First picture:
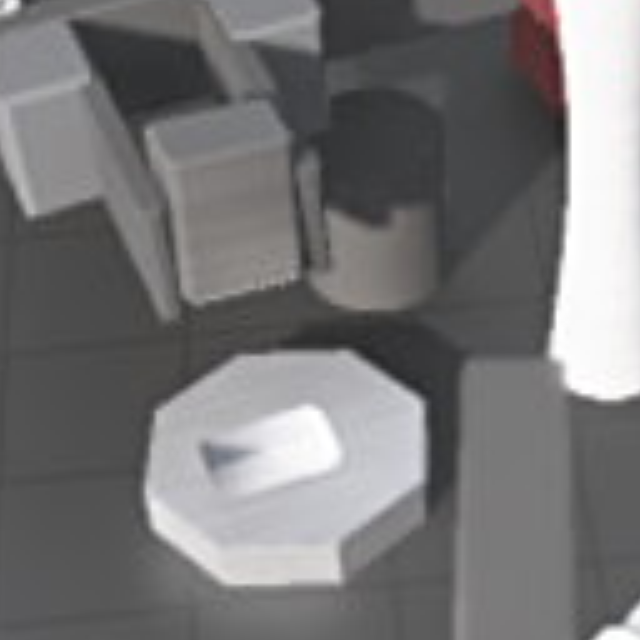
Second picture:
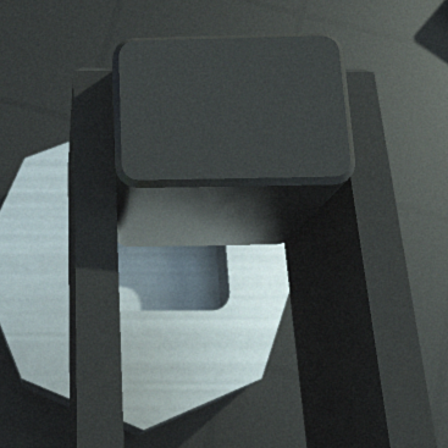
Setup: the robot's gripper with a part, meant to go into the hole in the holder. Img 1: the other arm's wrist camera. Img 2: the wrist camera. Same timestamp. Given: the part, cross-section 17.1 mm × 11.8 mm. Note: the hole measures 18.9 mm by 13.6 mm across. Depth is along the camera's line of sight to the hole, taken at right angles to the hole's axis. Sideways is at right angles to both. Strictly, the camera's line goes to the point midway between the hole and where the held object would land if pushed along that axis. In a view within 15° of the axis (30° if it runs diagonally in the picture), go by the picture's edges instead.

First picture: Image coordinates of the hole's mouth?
(269, 452)

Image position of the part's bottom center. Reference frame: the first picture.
(235, 269)

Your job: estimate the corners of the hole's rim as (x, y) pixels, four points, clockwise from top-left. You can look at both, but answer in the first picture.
(194, 441), (314, 403), (346, 462), (222, 502)

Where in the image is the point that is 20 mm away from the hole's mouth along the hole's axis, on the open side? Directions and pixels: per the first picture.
(251, 348)

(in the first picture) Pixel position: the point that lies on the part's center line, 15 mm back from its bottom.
(223, 171)

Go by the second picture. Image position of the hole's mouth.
(157, 260)

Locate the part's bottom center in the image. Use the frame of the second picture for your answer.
(199, 187)

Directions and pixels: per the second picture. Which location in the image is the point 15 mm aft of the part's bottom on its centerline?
(220, 134)

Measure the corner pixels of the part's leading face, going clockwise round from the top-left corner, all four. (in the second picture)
(114, 136), (279, 132), (287, 240), (117, 243)

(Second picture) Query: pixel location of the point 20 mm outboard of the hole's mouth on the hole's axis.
(179, 208)

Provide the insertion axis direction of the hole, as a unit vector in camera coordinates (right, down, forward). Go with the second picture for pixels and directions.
[-0.01, 0.37, 0.93]

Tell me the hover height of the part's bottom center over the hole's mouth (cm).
3.22

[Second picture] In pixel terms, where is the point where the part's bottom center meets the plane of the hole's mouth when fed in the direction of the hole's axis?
(157, 277)

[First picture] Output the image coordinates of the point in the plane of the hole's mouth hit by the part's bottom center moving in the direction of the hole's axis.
(264, 441)

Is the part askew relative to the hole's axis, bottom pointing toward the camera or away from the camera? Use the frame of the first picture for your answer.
Toward

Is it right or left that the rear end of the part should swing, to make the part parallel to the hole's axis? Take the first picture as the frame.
Left

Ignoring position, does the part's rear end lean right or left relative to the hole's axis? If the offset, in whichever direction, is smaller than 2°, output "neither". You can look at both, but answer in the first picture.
Right

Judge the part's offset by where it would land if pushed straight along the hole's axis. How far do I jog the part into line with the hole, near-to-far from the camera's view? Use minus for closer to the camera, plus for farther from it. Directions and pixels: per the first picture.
-2.3 mm

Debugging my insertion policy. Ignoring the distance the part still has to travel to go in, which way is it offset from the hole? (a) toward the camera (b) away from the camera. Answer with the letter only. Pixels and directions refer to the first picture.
b
